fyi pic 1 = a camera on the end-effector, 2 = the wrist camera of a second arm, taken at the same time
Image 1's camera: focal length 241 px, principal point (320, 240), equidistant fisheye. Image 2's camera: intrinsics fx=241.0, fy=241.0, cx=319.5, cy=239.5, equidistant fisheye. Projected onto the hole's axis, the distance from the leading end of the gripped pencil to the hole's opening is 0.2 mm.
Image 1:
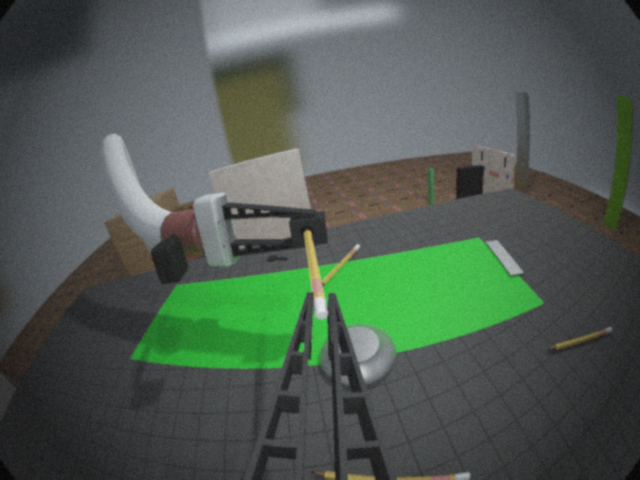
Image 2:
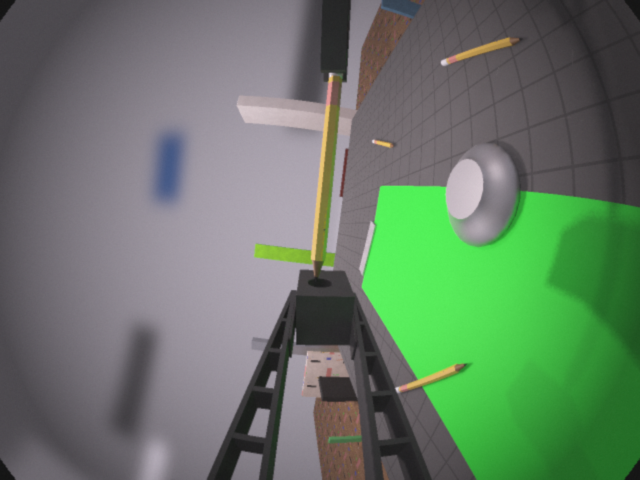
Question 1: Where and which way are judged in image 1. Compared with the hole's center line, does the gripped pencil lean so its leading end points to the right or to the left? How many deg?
7° left
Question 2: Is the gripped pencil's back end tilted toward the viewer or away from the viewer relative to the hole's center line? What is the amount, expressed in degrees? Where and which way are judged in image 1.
1° away
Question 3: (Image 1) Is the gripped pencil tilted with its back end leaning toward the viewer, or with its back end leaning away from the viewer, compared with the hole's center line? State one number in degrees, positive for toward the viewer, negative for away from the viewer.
-1
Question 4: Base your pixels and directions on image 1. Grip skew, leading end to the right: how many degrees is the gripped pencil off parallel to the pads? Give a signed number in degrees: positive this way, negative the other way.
-7
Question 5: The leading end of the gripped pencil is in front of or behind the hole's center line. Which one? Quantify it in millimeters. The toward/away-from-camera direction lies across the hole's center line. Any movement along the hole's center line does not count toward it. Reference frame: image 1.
2 mm in front
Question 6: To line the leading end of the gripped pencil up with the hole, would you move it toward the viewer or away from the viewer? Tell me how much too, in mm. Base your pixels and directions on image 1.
2 mm away
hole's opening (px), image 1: (306, 231)
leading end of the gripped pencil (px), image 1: (306, 229)
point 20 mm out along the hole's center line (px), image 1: (305, 238)
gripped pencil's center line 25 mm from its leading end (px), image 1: (308, 238)
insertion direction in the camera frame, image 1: [0.00, -0.37, 0.93]
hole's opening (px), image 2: (320, 282)
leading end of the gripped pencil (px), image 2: (316, 281)
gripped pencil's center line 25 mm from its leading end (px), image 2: (320, 238)
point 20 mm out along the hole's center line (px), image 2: (321, 248)
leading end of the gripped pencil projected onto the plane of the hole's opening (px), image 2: (316, 282)
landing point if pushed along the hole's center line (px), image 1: (306, 229)
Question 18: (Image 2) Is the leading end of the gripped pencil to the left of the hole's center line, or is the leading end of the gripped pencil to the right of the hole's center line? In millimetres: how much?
2 mm left
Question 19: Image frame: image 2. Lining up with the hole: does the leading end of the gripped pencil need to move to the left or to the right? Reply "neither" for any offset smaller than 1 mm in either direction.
right
